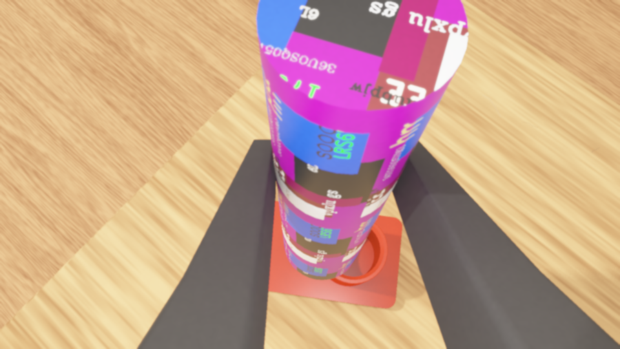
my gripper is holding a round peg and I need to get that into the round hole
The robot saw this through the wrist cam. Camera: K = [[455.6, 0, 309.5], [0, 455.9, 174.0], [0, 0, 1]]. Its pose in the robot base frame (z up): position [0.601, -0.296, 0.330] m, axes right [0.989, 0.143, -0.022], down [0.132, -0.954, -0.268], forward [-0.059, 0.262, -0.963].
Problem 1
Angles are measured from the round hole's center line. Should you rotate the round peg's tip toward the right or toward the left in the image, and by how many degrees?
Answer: Toward the right, 2°

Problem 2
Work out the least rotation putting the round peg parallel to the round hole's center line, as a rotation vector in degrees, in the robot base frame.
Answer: [7, -1, 0]

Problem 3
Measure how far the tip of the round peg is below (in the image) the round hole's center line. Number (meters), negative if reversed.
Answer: 0.0064

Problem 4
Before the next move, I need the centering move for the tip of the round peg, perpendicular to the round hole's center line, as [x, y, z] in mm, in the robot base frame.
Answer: [17.8, 9.1, 0.0]

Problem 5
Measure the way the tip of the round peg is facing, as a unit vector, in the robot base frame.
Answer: [-0.03, -0.13, -0.99]

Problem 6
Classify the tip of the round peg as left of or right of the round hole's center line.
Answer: Left

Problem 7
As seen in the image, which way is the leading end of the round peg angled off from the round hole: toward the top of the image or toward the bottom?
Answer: bottom

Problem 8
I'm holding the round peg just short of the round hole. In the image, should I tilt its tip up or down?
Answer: Up
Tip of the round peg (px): (321, 242)
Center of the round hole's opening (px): (353, 248)
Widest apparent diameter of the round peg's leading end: 74 px
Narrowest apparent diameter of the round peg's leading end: 72 px
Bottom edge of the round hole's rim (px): (354, 276)

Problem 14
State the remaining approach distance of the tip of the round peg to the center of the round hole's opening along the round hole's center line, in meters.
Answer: Unclear from nearly end-on: probably 0.0660 to 0.0940 m. A look from the side would settle it.
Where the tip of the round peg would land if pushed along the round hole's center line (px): (321, 259)
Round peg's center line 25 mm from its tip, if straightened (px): (321, 234)
